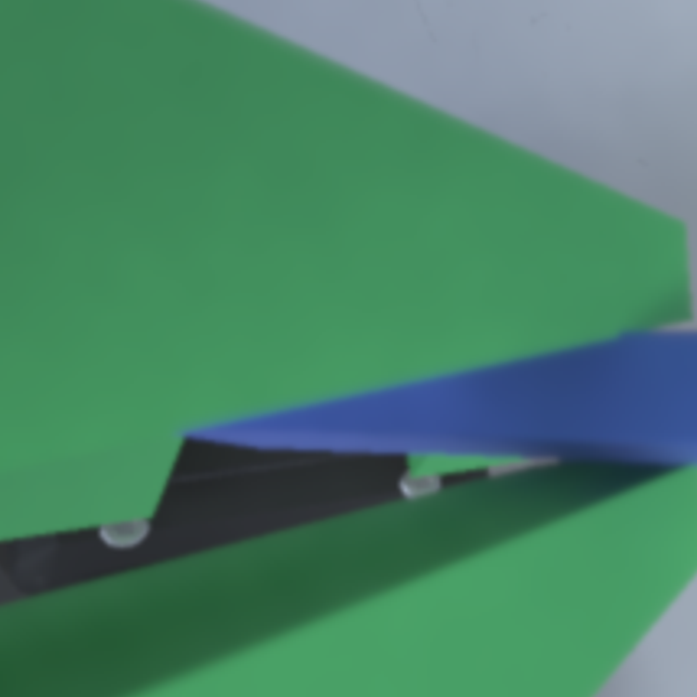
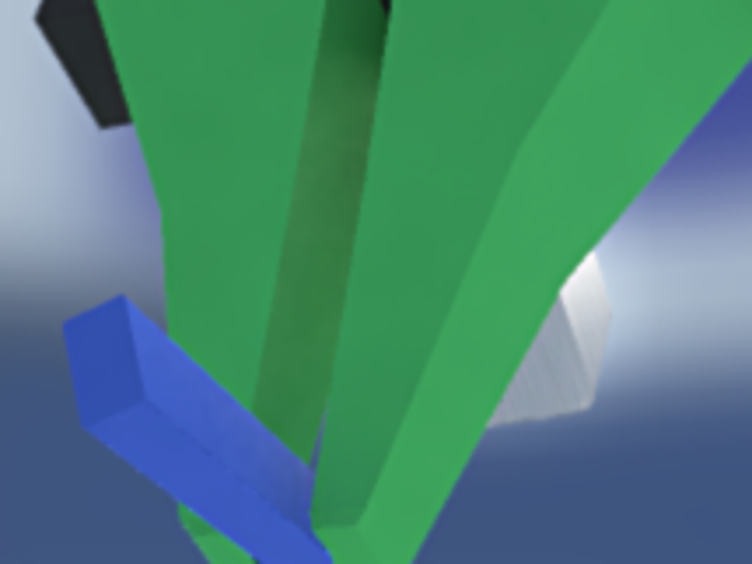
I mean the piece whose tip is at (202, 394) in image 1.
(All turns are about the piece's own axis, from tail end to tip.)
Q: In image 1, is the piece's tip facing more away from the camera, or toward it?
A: away
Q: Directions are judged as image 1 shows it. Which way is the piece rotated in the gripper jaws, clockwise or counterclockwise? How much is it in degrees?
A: clockwise, 19°
